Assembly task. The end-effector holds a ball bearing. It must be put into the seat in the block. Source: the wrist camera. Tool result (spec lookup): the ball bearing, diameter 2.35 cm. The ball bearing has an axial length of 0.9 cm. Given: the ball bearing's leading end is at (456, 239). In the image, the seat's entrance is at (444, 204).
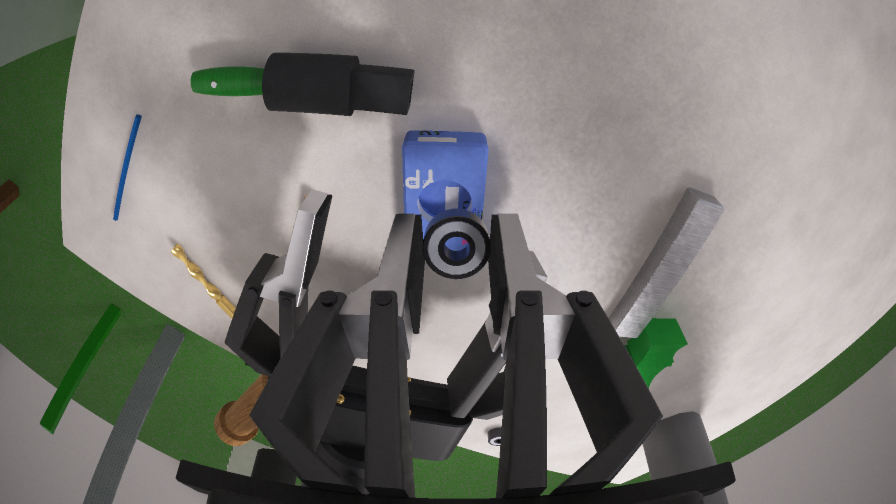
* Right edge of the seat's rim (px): (472, 204)
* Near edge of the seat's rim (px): (444, 180)
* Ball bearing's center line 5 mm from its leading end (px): (456, 244)
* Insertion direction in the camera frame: [0.01, -0.62, 0.78]
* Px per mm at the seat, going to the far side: 2.0
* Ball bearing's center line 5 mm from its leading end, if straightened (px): (456, 248)
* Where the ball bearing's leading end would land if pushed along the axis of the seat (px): (456, 196)
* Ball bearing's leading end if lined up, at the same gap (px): (443, 248)
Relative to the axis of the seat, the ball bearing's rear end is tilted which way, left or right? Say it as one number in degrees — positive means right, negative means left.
0
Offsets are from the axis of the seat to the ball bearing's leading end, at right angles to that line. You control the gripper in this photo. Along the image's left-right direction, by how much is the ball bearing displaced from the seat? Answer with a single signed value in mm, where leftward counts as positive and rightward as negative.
-5 mm
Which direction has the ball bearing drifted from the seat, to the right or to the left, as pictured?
It has drifted to the right.
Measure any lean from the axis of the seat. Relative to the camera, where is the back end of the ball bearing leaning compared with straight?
Toward the camera
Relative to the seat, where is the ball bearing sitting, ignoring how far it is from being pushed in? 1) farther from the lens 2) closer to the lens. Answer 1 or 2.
2
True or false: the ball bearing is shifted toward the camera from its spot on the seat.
True
